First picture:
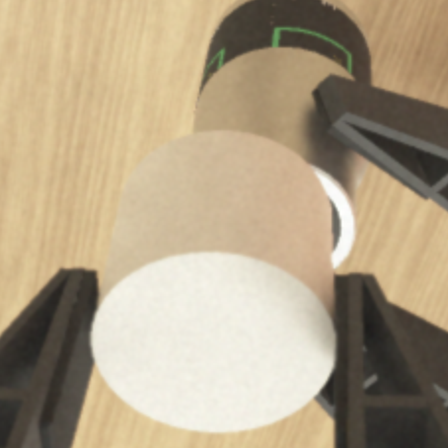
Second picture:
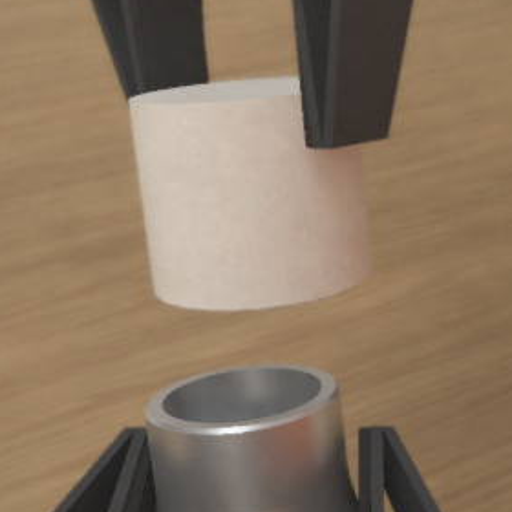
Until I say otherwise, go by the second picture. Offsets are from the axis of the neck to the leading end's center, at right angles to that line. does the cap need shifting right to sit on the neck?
no

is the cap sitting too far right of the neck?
yes

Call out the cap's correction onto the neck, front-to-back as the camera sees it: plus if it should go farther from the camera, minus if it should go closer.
-11.4 mm

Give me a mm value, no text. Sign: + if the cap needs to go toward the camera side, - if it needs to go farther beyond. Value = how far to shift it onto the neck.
11.4

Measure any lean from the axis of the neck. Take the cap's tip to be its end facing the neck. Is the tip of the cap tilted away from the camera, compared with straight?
Yes

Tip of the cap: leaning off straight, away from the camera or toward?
Away

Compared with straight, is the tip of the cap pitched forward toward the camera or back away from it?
The tip is pitched back away from the camera.
